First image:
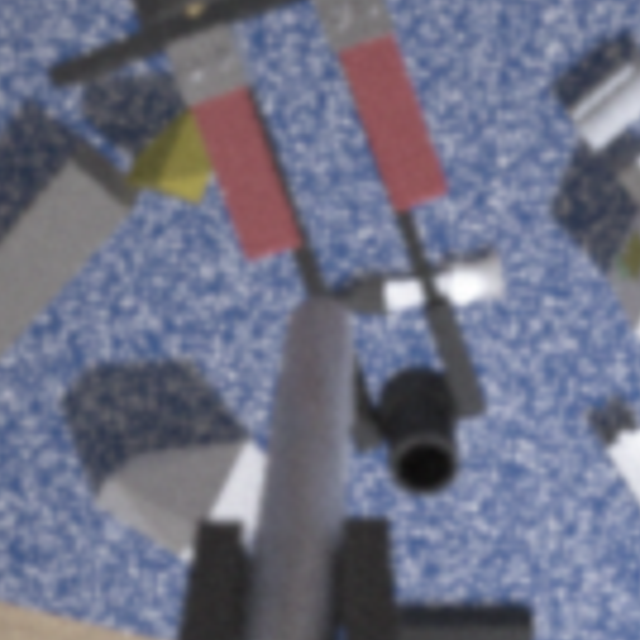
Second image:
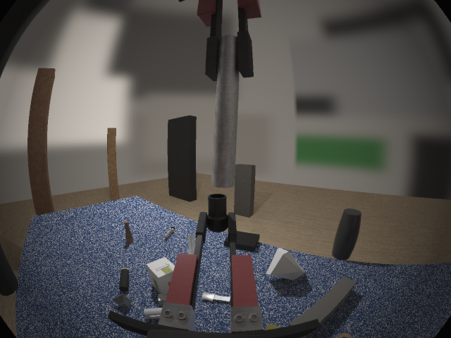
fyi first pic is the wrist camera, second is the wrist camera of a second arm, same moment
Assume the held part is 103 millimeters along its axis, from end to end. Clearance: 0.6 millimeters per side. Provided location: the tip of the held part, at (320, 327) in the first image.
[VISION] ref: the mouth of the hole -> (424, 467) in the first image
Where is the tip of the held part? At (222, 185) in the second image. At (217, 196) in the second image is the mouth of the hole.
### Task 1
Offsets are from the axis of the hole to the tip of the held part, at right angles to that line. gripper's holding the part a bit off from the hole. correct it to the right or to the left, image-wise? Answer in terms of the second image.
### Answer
to the left

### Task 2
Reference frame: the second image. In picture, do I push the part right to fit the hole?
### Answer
No

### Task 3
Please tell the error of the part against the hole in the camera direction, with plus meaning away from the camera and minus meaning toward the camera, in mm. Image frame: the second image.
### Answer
-57 mm

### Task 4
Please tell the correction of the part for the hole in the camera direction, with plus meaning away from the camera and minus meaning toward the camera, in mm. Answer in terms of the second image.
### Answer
+57 mm

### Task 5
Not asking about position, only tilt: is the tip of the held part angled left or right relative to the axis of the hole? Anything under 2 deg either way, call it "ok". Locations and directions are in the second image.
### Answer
left

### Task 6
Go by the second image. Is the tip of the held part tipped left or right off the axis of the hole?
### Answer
left

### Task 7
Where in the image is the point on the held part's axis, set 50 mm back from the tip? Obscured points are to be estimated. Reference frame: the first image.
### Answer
(306, 462)

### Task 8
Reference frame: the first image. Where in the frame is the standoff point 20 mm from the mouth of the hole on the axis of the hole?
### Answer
(430, 513)

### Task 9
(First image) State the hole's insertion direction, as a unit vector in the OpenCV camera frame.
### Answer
[0.00, -0.36, 0.93]

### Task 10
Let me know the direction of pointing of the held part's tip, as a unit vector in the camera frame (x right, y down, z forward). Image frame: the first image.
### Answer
[0.03, -0.39, 0.92]

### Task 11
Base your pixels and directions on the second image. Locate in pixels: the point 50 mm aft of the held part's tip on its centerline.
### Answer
(226, 106)

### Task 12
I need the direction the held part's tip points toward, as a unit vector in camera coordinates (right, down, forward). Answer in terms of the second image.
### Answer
[-0.05, 0.99, 0.11]

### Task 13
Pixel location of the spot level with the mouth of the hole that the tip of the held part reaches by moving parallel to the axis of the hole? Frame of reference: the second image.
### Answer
(222, 219)

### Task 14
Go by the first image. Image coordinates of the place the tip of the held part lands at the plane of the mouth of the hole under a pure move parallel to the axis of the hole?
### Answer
(321, 282)

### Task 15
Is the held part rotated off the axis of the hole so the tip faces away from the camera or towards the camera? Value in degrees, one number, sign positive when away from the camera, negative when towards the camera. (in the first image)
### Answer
-1
